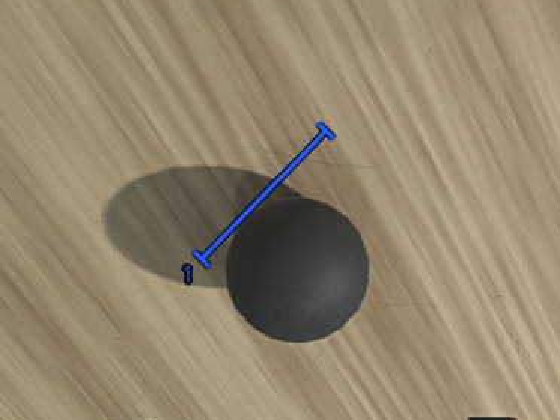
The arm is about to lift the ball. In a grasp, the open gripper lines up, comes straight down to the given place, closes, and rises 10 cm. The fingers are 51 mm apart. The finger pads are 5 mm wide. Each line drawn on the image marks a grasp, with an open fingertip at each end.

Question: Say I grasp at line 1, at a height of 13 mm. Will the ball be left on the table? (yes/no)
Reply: yes
